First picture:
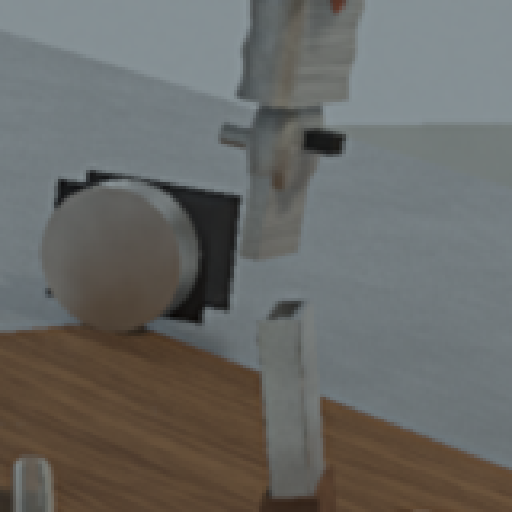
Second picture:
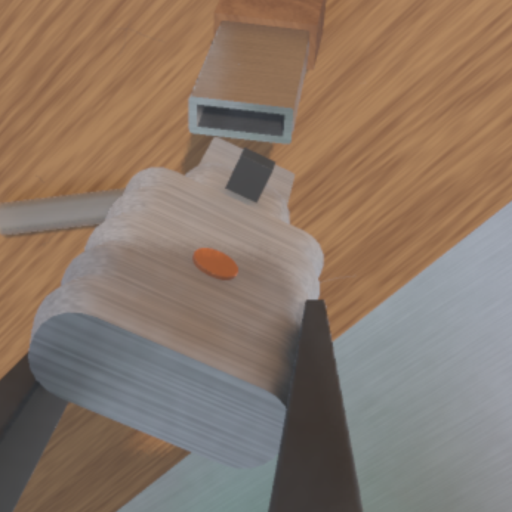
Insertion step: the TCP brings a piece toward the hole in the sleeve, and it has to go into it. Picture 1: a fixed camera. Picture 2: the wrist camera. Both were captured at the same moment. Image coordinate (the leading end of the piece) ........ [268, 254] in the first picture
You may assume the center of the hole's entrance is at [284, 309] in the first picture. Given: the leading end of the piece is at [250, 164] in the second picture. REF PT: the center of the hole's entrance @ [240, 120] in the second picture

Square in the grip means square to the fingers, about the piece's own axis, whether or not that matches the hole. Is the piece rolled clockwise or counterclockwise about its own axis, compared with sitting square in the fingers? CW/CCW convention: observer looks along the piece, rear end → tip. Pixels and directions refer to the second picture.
clockwise

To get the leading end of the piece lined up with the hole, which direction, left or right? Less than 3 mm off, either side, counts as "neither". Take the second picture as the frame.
left

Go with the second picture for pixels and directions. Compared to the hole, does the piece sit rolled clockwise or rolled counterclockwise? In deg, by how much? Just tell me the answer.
clockwise, 20°

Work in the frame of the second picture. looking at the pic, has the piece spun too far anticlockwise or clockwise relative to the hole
clockwise

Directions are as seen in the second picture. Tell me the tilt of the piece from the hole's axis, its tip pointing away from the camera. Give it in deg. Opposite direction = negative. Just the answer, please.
13

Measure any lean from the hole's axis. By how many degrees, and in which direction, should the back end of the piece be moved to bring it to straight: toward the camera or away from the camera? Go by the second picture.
13°, away from the camera

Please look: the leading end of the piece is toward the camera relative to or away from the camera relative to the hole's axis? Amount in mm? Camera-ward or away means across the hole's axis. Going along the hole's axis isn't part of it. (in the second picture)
away, 1.1 mm

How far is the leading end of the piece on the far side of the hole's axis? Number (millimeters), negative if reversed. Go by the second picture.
1.1
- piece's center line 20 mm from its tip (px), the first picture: [283, 157]
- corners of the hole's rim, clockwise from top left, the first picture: [278, 301], [303, 300], [291, 318], [265, 319]
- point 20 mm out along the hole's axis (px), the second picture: [223, 176]
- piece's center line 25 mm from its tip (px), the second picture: [230, 216]
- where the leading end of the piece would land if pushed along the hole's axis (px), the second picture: [259, 131]
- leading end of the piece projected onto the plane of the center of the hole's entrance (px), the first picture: [272, 314]
